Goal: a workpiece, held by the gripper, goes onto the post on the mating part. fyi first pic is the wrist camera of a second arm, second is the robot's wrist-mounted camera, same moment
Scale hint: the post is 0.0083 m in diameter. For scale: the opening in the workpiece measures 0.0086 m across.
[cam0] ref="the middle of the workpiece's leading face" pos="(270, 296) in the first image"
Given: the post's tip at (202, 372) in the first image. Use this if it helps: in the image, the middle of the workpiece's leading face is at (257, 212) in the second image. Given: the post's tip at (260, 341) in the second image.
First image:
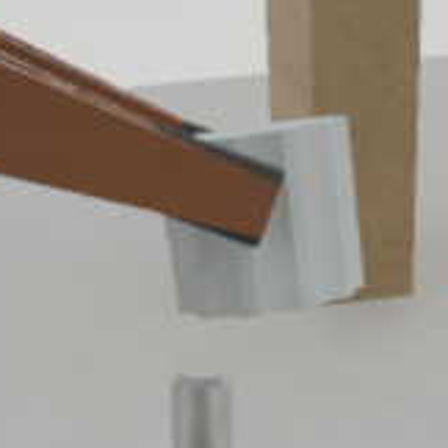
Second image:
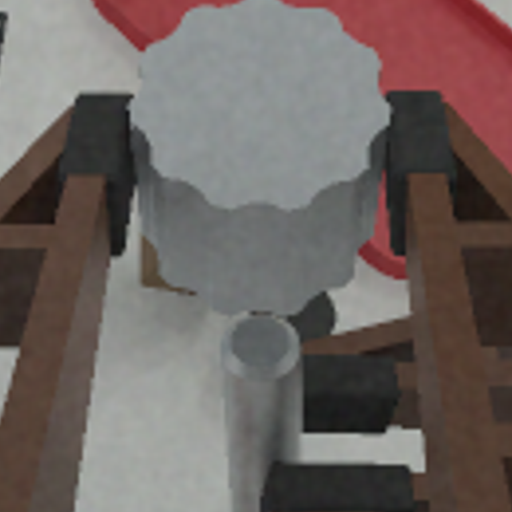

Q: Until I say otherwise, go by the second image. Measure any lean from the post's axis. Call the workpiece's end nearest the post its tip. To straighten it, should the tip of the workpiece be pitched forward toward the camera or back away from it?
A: The tip should be pitched forward toward the camera.
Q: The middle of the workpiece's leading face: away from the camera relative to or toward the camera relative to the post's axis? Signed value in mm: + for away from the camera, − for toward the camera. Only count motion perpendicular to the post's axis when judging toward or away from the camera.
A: 9
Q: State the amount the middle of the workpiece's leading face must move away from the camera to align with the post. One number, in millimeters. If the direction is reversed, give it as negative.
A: -9
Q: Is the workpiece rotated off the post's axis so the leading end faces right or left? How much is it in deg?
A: Left, 2°
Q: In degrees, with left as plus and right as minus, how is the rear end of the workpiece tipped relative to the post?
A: -2°
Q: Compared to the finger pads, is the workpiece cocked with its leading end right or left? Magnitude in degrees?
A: Left, 2°
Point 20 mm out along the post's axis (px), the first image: (201, 218)
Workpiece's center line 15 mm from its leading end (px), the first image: (255, 178)
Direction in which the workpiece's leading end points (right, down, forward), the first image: [0.14, 0.93, 0.33]
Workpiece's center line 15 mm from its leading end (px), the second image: (259, 132)
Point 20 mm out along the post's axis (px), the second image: (256, 222)
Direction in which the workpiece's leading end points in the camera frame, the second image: [-0.02, 0.59, 0.81]
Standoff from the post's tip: 10 mm
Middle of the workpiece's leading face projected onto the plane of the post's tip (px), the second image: (259, 270)
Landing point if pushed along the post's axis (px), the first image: (269, 373)
